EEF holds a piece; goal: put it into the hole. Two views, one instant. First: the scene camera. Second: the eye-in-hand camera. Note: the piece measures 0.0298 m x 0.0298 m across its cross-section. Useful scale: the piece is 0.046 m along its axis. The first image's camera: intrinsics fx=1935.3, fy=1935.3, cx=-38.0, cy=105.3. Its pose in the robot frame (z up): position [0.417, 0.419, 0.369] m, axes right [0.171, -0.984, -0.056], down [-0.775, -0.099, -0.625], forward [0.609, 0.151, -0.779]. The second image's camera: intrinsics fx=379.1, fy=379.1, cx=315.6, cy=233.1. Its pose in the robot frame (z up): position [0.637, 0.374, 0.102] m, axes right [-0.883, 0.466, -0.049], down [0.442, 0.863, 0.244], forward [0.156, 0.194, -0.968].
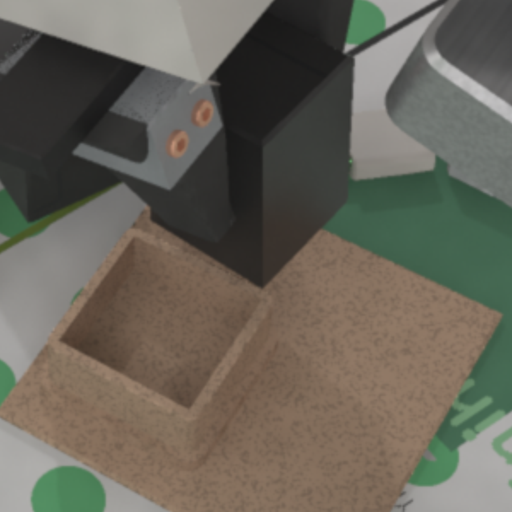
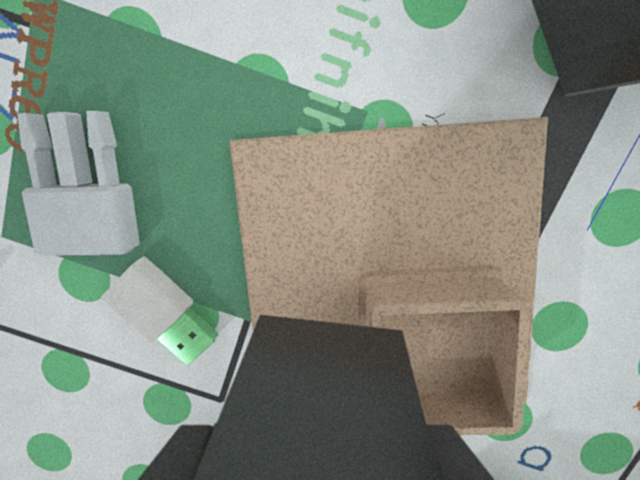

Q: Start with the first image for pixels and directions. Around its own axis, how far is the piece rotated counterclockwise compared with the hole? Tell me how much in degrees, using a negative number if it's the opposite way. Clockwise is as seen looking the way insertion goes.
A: -9

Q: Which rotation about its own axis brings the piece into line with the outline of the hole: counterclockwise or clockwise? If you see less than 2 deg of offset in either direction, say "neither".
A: Counterclockwise

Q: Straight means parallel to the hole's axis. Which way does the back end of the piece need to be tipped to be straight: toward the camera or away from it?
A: The back end needs to be tipped toward the camera.

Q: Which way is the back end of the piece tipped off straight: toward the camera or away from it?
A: The back end is tipped away from the camera.

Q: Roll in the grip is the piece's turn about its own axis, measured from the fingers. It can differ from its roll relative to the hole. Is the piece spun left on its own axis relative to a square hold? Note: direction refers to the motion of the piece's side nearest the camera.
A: Yes

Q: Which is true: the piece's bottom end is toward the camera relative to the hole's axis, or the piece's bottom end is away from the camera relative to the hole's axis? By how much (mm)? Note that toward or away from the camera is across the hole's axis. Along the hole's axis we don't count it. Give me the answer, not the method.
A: Away, 24.3 mm

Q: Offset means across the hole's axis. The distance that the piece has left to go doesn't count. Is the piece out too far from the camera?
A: Yes

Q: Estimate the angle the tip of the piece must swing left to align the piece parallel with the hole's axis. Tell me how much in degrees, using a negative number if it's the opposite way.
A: 4

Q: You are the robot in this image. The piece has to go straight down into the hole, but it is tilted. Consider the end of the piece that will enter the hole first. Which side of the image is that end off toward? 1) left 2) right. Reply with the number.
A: 2
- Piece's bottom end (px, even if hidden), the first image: (248, 213)
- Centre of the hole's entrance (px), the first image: (160, 319)
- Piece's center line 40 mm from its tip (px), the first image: (247, 86)
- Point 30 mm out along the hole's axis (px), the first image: (164, 238)
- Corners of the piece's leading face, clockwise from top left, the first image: (156, 222), (236, 145), (341, 204), (261, 287)
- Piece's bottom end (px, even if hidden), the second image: (324, 377)
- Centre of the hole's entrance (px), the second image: (448, 373)
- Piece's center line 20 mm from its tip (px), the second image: (318, 456)
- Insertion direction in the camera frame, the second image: [0.05, -0.24, 0.97]
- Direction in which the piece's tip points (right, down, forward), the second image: [0.07, -0.33, 0.94]
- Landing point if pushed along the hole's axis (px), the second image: (325, 360)
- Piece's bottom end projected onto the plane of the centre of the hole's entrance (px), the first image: (246, 232)

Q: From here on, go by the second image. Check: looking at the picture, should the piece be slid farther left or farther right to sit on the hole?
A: Farther right

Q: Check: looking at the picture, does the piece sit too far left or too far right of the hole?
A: Too far left
